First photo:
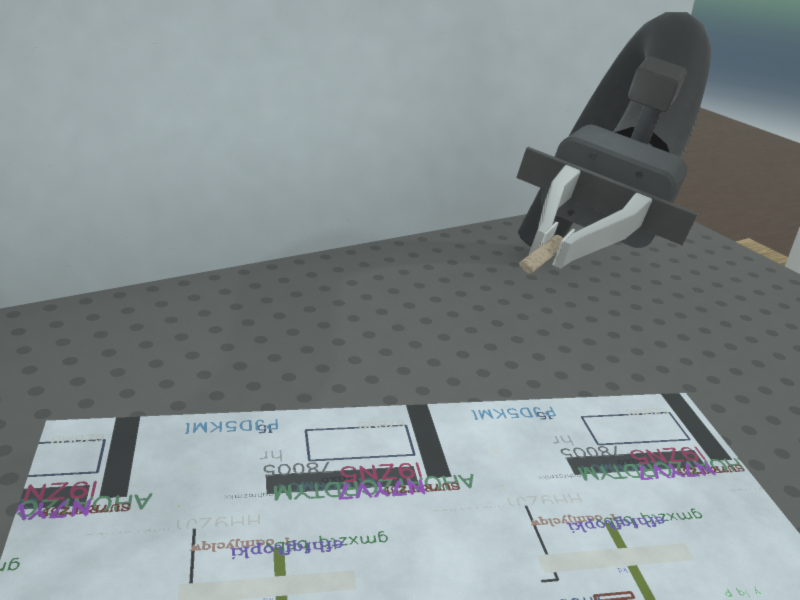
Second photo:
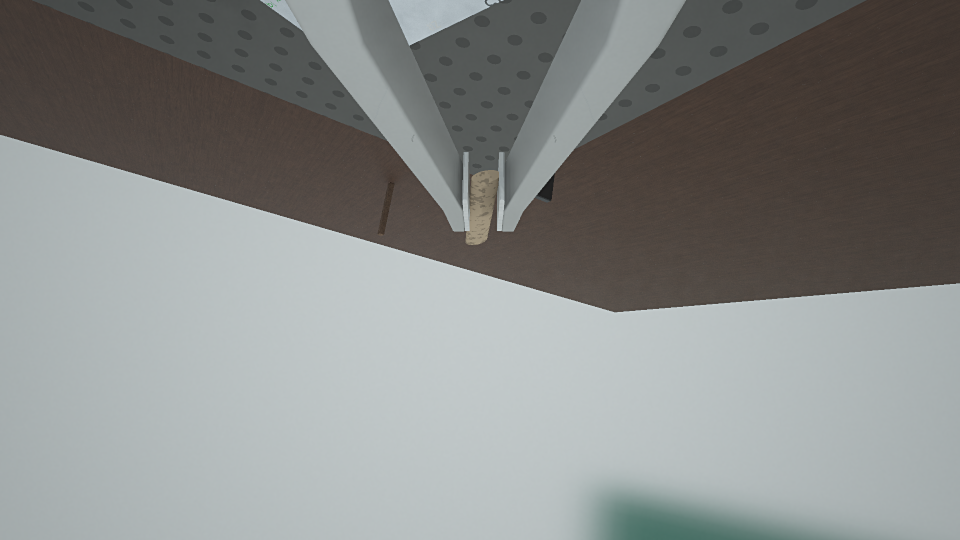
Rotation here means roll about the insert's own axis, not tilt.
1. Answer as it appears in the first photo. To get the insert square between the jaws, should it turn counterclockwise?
Yes
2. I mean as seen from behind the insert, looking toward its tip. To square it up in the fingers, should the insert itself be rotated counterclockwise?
No
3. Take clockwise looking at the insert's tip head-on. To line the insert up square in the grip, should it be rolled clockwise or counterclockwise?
Counterclockwise
